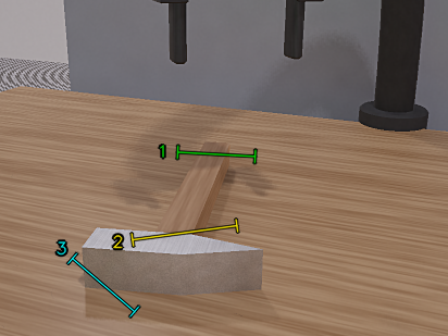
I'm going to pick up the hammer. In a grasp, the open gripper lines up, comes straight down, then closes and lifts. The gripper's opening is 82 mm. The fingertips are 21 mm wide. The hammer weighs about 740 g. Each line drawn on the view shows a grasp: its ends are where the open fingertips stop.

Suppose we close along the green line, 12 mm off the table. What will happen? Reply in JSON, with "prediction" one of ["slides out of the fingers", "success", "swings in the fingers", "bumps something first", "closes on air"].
{"prediction": "swings in the fingers"}
